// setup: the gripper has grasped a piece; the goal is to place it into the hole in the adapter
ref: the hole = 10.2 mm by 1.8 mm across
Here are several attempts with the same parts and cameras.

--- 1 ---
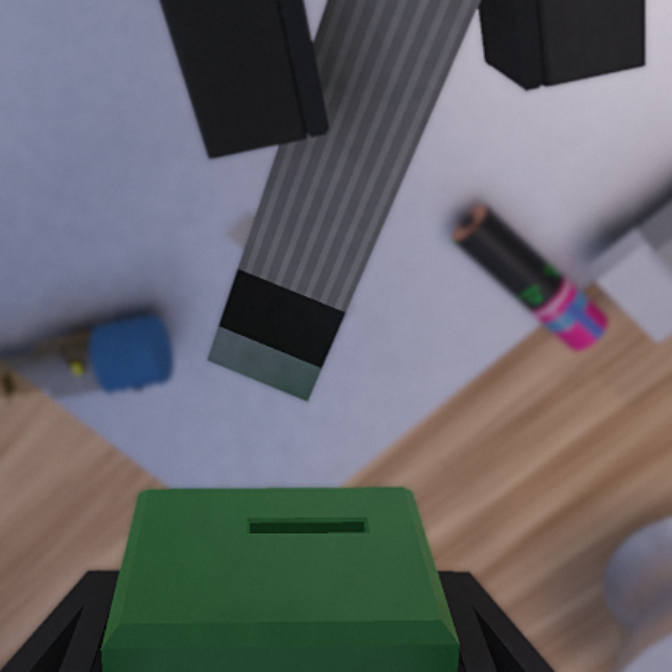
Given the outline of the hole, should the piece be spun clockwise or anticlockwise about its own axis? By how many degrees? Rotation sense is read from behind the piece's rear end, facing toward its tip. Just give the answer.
14° anticlockwise
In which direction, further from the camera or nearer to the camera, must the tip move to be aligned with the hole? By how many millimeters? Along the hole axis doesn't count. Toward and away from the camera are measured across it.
2.9 mm nearer
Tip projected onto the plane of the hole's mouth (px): (258, 506)

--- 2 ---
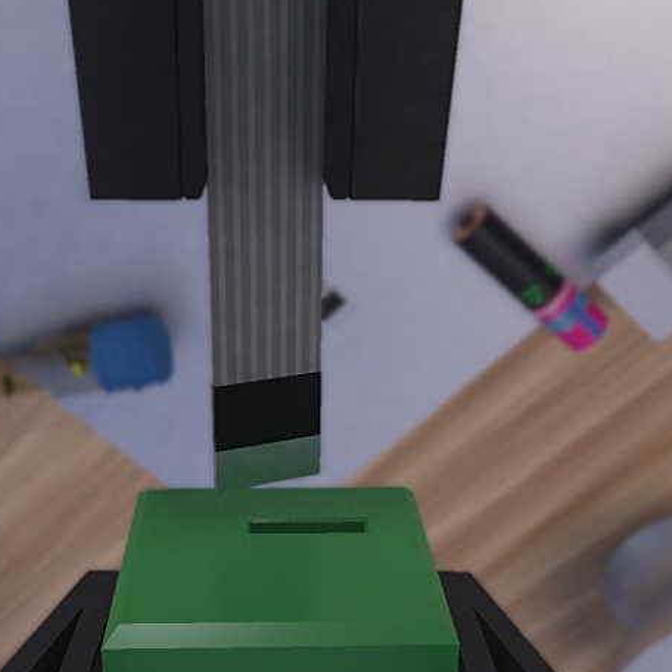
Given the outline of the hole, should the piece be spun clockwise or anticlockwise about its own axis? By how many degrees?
17° clockwise
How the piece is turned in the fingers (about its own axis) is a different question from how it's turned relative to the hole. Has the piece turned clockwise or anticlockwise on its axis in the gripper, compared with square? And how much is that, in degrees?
17° anticlockwise
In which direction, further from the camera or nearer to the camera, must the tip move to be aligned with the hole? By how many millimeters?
1.0 mm nearer
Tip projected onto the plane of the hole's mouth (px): (267, 517)

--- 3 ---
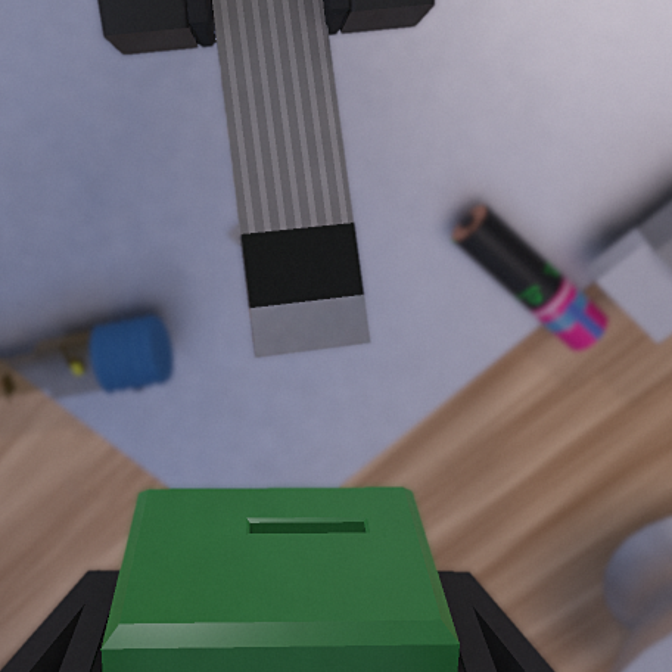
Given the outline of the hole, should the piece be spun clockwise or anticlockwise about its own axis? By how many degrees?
10° clockwise
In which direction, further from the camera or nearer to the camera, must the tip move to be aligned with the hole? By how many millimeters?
1.4 mm further
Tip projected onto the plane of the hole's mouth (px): (309, 534)

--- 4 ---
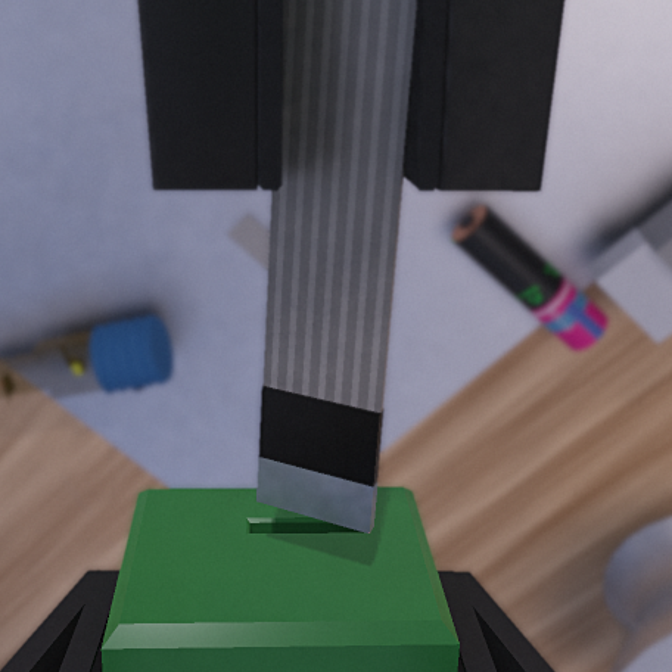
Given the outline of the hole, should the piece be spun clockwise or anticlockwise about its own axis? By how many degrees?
25° anticlockwise
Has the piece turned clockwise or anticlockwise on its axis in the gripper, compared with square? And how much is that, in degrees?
25° clockwise
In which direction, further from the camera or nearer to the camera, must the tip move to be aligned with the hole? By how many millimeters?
7.3 mm further
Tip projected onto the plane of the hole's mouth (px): (312, 578)

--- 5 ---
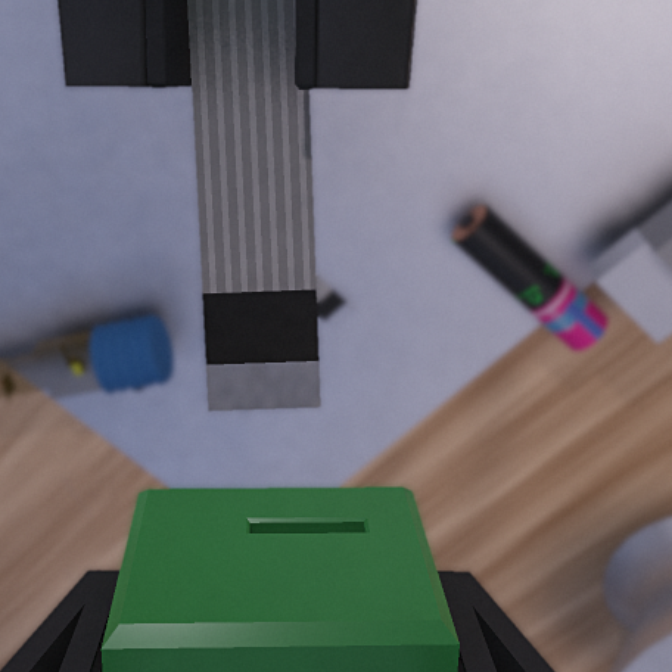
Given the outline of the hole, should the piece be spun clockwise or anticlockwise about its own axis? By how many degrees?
2° anticlockwise
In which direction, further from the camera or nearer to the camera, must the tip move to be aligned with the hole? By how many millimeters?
0.0 mm
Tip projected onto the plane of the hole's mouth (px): (264, 524)
